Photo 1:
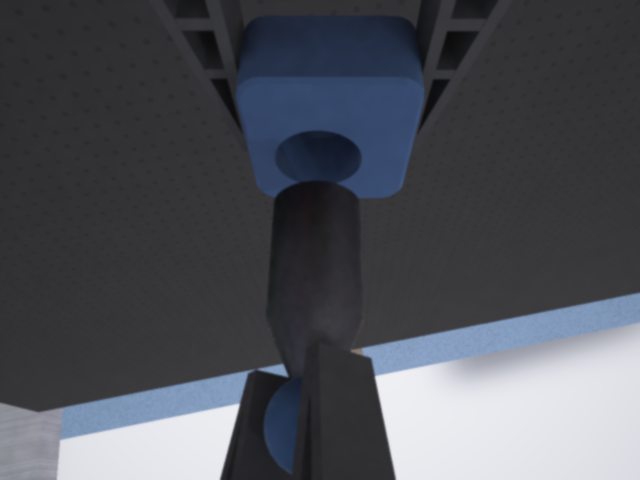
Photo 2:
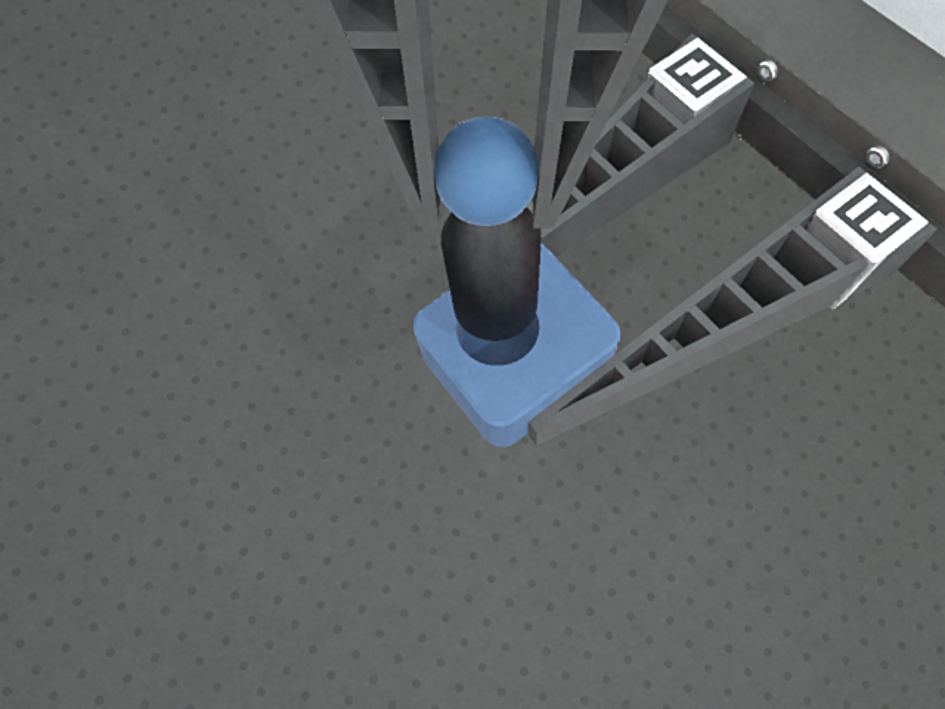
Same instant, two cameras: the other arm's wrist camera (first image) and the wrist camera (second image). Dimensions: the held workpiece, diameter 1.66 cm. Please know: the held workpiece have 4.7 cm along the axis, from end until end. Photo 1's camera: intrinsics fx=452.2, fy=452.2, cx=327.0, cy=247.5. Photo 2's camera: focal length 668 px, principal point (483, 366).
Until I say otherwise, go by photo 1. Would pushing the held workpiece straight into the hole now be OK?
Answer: Yes. It's lined up and straight, so guide it straight in.
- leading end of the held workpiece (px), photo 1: (317, 204)
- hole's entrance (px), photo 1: (318, 160)
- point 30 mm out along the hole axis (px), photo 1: (315, 299)
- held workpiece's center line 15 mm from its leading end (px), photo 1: (315, 275)
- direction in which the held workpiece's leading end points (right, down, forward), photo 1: [0.01, -0.89, 0.45]
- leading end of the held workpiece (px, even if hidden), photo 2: (495, 303)
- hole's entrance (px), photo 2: (497, 327)
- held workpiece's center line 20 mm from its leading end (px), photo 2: (491, 248)
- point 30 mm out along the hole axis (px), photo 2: (492, 249)
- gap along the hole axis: 10.5 mm
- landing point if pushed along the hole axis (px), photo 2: (497, 327)
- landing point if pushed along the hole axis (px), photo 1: (317, 160)
